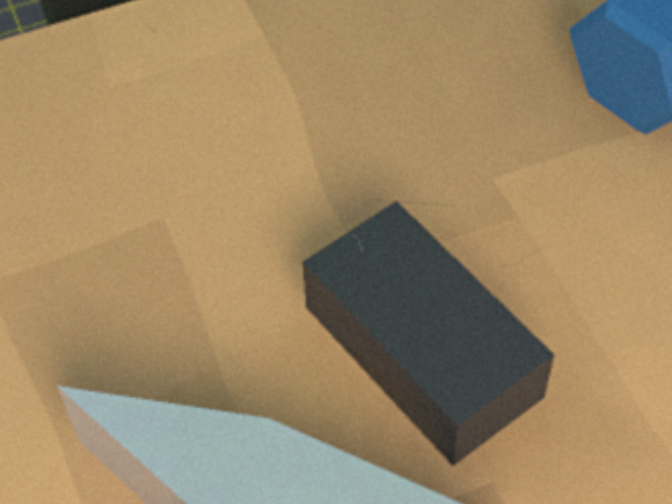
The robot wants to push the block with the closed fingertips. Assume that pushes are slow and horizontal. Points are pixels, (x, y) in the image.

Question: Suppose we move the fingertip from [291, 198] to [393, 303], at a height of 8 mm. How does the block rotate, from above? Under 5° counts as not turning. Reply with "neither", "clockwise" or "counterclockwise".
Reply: neither
